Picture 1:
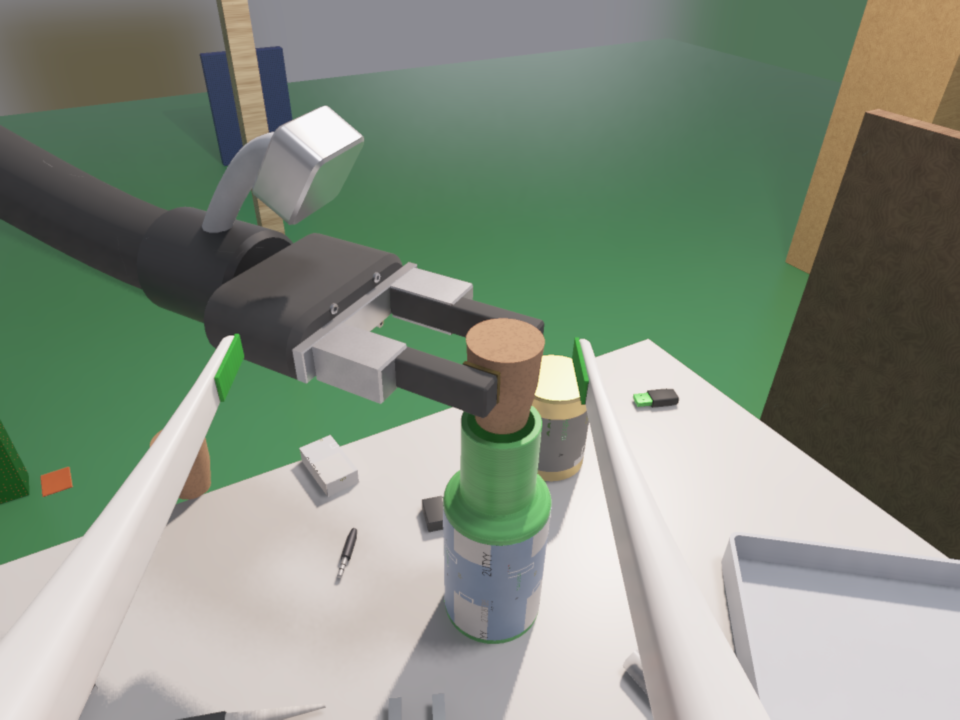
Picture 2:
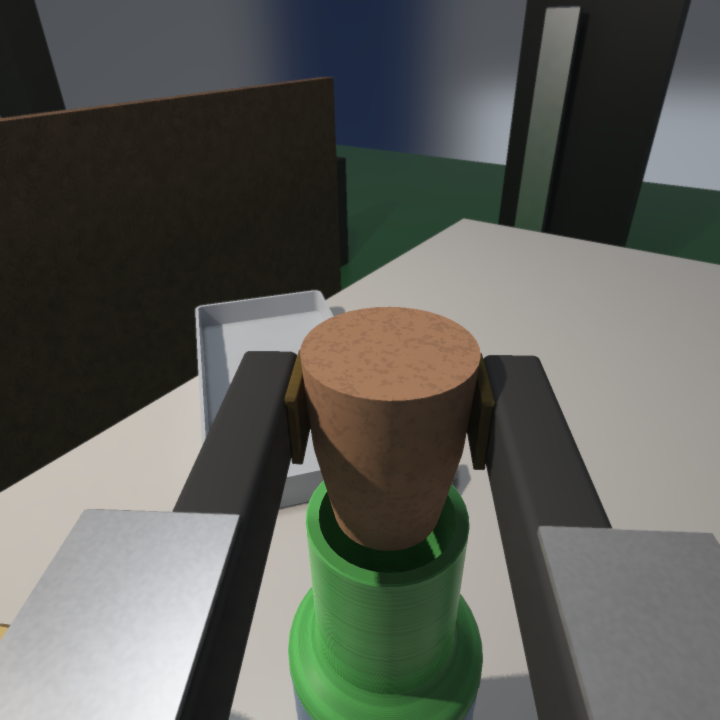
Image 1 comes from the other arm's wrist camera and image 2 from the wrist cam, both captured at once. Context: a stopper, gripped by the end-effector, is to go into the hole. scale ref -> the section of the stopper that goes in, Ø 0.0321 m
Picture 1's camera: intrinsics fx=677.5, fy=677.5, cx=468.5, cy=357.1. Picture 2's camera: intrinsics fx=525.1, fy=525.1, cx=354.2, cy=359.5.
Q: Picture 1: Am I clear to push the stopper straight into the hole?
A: Yes. It's lined up and straight, so slide it straight in.
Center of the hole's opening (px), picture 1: (501, 420)
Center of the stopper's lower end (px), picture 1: (501, 416)
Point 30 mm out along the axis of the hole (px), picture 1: (503, 369)
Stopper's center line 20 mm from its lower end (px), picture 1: (503, 382)
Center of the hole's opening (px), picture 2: (386, 512)
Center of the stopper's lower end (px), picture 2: (386, 506)
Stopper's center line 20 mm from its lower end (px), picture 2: (387, 442)
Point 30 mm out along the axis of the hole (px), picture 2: (388, 413)
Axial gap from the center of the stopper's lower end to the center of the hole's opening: 2.2 mm
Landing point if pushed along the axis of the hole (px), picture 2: (386, 513)
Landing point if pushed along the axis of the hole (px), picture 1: (501, 419)
